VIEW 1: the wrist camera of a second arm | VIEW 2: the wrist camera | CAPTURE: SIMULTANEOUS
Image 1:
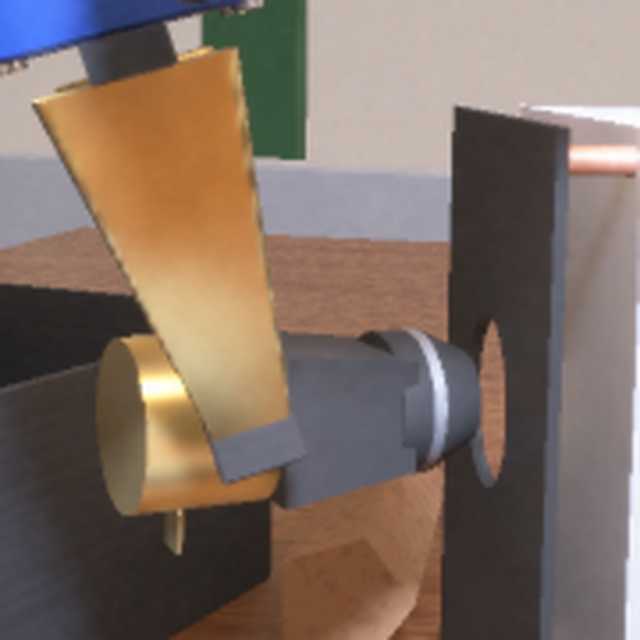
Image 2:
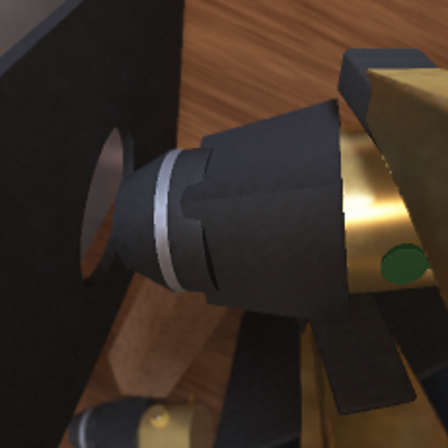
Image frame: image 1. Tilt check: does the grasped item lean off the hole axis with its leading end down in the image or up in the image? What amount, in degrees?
3° up
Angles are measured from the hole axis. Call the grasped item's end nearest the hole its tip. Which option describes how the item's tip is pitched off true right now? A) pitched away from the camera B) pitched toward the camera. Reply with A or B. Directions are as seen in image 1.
A
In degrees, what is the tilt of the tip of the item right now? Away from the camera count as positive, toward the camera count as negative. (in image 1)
+16°
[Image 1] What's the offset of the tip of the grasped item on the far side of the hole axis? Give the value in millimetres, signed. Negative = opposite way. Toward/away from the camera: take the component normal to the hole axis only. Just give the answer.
2.9
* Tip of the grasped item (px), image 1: (459, 396)
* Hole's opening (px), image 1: (485, 400)
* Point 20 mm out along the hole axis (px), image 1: (379, 403)
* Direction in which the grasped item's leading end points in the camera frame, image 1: [0.83, -0.03, 0.56]
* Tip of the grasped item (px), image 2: (132, 222)
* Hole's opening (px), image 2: (110, 205)
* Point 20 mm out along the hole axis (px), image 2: (213, 224)
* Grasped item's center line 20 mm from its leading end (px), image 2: (234, 218)
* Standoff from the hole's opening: 4.5 mm
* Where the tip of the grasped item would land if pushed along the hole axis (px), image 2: (110, 217)
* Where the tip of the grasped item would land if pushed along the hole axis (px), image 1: (482, 396)
